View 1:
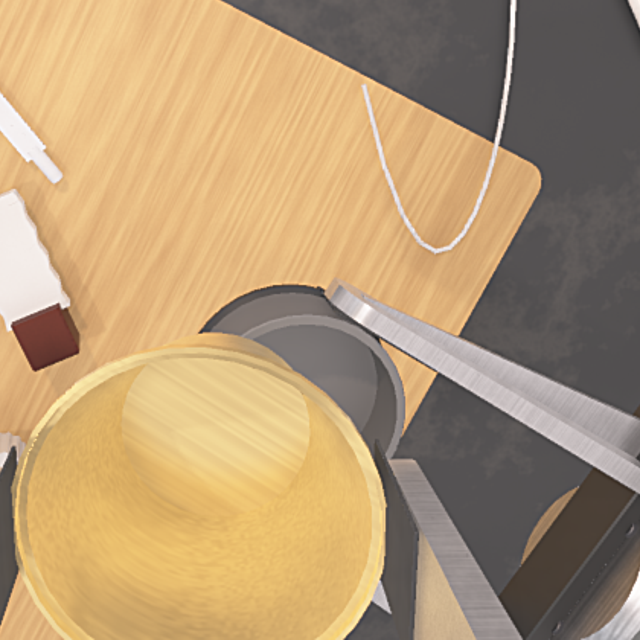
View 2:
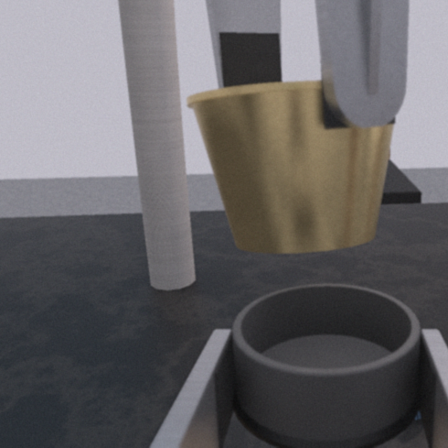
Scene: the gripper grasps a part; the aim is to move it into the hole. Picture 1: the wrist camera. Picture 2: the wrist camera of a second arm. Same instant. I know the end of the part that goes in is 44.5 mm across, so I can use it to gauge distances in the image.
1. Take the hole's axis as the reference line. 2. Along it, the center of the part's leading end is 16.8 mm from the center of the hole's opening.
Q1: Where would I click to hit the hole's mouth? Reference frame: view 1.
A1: (301, 418)
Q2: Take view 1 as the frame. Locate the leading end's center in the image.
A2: (215, 427)
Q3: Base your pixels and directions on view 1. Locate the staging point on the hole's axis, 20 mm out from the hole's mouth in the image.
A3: (318, 455)
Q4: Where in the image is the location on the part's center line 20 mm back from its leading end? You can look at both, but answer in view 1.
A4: (208, 465)
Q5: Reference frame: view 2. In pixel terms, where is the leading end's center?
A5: (306, 239)
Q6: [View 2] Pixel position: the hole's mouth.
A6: (326, 321)
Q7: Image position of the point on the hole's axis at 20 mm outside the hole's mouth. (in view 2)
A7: (326, 256)
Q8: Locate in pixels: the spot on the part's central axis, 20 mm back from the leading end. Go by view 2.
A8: (301, 177)
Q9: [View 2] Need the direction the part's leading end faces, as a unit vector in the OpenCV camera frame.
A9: [0.06, 0.99, 0.12]
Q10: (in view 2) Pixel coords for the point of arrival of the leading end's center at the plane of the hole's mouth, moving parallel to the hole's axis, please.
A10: (306, 287)
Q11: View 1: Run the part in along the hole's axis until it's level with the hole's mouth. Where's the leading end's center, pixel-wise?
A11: (208, 397)
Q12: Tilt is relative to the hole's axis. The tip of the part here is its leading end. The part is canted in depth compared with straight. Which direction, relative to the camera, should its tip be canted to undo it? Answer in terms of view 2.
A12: Away from the camera
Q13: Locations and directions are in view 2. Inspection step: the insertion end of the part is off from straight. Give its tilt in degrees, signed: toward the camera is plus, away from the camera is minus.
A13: 10.0°
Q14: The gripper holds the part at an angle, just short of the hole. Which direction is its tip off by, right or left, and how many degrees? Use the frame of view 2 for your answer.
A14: Right, 3.1 degrees
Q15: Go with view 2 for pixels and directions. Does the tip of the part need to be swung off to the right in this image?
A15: No.
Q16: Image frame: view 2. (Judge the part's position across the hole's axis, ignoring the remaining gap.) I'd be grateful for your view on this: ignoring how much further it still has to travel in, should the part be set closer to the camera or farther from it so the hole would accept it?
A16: closer
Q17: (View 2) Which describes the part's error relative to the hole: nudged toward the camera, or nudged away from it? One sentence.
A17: It's nudged away from the camera.
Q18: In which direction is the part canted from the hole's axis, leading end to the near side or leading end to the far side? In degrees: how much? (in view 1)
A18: 5.5° to the far side
